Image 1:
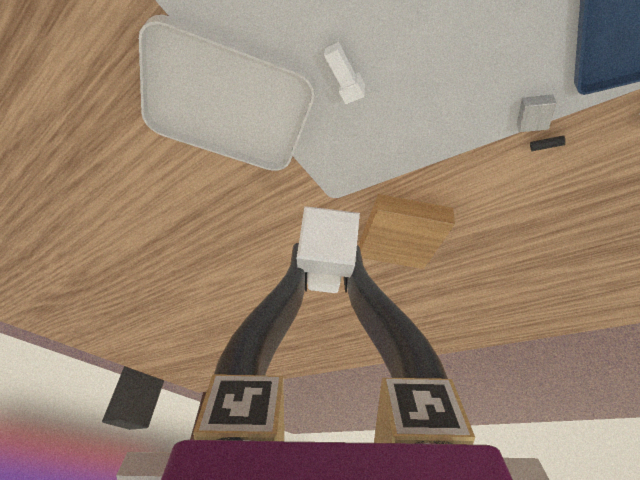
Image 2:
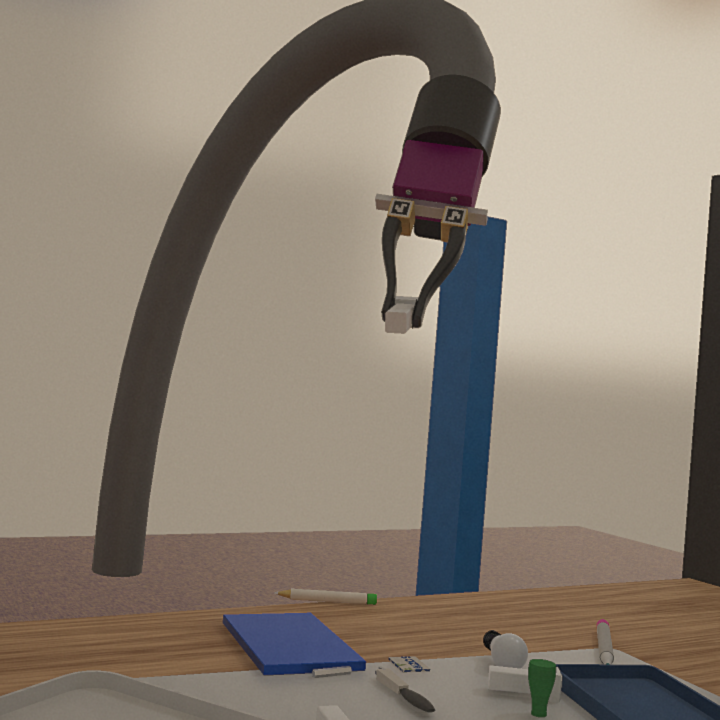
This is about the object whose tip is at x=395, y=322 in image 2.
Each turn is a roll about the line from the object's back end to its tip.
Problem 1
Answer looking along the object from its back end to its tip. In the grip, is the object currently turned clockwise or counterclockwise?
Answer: Clockwise
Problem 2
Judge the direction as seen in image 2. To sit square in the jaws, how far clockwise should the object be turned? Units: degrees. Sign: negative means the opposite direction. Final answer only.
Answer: 6
